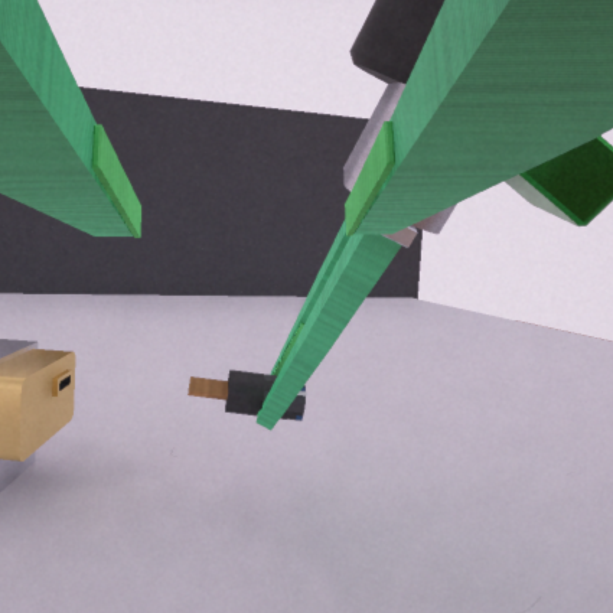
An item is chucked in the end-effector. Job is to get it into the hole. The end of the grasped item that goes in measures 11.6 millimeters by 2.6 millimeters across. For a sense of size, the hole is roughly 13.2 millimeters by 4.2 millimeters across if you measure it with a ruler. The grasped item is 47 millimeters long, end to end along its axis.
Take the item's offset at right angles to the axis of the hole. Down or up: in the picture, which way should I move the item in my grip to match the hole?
down
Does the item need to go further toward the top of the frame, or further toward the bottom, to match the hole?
Further toward the bottom
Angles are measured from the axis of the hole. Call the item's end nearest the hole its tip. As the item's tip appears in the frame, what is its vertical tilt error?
Tip tilted up
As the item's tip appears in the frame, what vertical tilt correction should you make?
Tip tilted down
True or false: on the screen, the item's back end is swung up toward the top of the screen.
False
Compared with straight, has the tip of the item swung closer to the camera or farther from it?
closer
